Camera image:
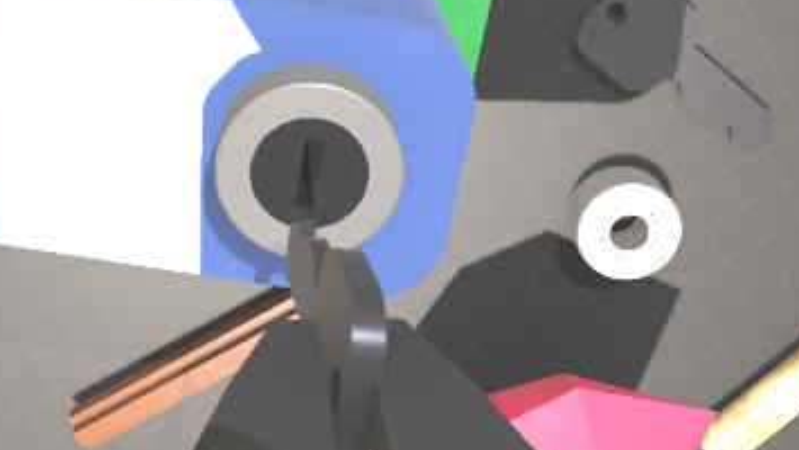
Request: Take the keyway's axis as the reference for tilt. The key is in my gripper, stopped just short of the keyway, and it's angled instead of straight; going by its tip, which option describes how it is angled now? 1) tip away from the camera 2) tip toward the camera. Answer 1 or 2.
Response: 1
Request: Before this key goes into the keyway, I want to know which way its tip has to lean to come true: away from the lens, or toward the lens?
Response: Toward the lens
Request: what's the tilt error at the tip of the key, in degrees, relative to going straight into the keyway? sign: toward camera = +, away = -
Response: -4°
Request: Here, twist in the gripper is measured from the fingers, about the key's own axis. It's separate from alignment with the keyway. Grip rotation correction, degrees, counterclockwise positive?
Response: +8°
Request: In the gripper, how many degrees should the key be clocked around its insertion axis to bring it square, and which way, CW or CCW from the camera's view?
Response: 8° CCW
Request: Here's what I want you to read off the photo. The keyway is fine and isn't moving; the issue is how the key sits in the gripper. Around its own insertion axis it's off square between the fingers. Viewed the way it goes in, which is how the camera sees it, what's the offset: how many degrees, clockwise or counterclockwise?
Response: 8 degrees clockwise
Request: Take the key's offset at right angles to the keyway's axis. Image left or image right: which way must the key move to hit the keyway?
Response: Image right
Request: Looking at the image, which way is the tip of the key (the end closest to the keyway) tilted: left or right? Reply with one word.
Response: left
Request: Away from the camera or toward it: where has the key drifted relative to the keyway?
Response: Away from it
